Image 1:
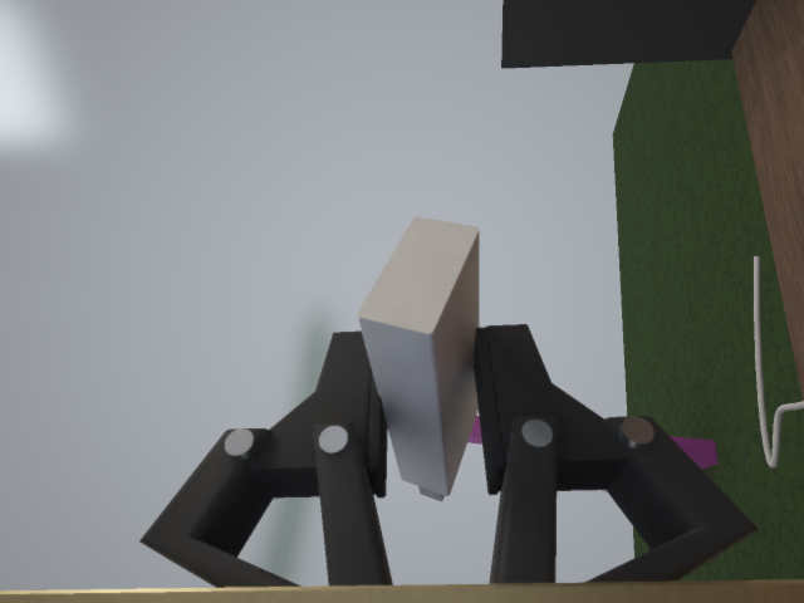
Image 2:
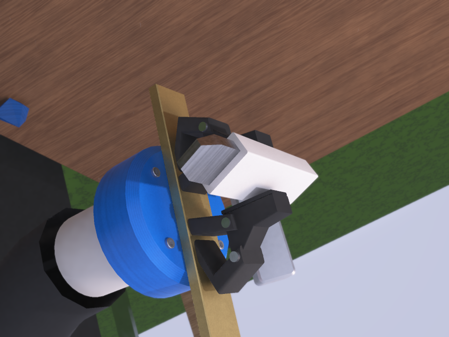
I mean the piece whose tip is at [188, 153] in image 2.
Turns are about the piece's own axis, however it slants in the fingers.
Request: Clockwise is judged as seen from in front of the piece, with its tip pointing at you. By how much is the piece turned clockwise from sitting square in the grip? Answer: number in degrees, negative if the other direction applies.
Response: -22

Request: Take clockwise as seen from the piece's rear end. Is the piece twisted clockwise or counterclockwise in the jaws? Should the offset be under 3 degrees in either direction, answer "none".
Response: clockwise
